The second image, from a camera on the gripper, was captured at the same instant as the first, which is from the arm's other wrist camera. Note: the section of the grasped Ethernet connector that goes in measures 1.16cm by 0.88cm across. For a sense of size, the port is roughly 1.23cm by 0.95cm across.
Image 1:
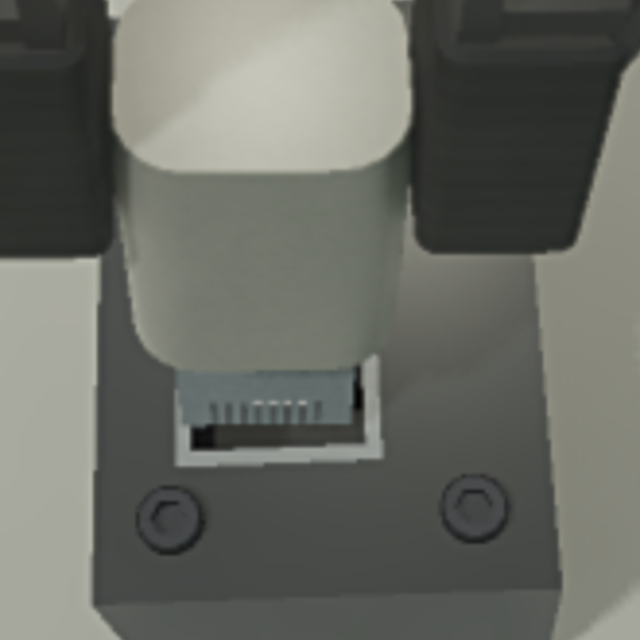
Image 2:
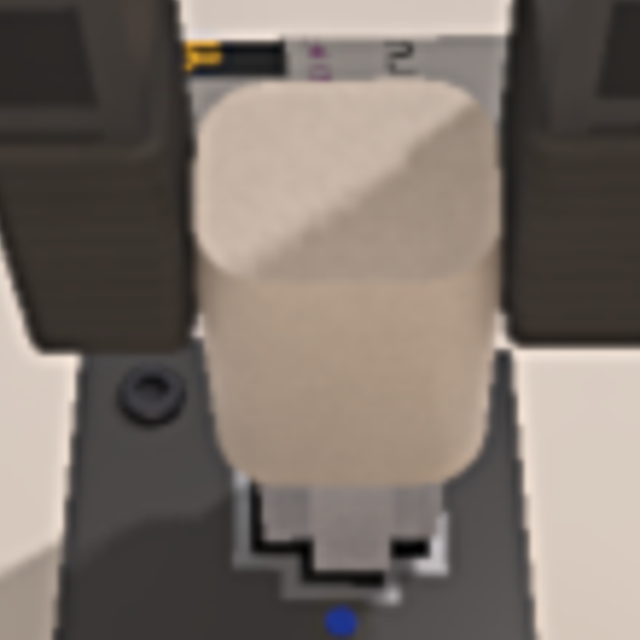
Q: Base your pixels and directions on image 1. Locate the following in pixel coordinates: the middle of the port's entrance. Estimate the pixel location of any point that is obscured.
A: (277, 398)
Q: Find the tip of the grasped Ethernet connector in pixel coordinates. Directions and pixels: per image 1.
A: (265, 382)
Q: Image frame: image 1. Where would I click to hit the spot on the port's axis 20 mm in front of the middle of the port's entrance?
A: (248, 298)
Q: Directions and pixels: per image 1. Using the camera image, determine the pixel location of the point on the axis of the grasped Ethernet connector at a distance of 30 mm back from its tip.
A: (262, 156)
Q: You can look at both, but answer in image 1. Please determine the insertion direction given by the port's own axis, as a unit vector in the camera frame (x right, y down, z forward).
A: [0.11, 0.44, 0.89]
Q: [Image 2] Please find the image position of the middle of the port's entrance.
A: (339, 510)
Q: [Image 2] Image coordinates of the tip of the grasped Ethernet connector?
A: (351, 495)
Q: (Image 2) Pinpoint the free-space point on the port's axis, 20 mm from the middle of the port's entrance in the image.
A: (365, 341)
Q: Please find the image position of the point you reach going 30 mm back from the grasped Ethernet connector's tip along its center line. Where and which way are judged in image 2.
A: (348, 264)
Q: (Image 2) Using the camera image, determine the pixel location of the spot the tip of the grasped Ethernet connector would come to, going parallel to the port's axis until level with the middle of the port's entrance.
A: (348, 515)
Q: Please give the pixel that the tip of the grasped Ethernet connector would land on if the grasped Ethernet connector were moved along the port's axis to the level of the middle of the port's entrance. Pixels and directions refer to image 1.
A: (268, 394)
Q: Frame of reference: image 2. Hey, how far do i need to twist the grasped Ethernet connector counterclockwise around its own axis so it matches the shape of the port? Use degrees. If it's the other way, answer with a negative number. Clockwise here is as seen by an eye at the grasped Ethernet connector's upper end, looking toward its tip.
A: 0
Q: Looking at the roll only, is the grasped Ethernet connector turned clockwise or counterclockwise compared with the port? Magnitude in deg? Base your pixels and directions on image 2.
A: 0°
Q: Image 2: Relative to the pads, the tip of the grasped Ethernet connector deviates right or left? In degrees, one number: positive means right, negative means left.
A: 0
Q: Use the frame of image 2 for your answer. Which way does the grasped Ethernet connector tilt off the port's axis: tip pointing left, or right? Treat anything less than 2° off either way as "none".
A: right
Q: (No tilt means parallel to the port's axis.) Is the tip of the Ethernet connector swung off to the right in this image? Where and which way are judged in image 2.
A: Yes.
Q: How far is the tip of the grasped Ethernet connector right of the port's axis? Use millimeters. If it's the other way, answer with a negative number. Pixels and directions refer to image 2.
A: 1
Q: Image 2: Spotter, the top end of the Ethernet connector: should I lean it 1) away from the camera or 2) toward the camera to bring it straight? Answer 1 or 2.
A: 1
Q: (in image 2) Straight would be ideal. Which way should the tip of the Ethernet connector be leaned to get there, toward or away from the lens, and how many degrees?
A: Toward the lens, 7°
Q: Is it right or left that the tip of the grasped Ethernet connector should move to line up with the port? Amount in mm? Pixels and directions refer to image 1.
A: 0 mm
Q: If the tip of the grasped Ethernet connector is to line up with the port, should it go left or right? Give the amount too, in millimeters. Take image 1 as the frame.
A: 0 mm
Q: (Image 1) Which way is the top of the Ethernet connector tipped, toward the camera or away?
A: away
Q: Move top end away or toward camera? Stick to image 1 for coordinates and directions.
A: toward
